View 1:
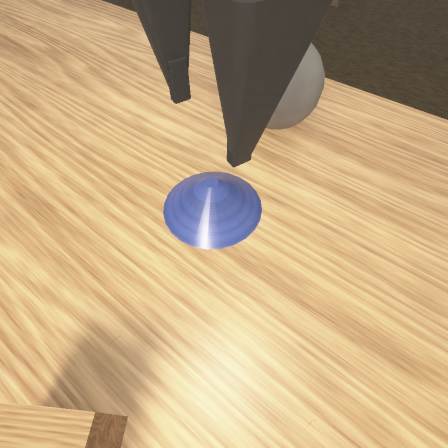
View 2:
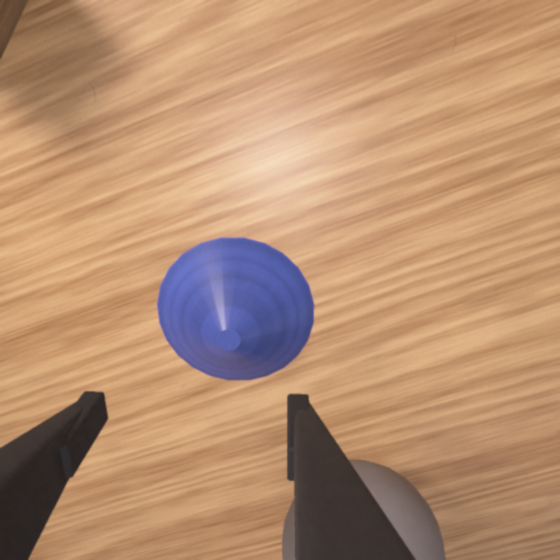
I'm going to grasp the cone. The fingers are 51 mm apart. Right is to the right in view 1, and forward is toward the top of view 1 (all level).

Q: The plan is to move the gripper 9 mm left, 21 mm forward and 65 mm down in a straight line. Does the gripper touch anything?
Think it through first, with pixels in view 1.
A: Path of the gripper's tip: (207, 126) to (199, 184)
Height above the table: 68 mm to 3 mm
After 54 mm, a finger hits the cone at (219, 201).
Answer: Yes
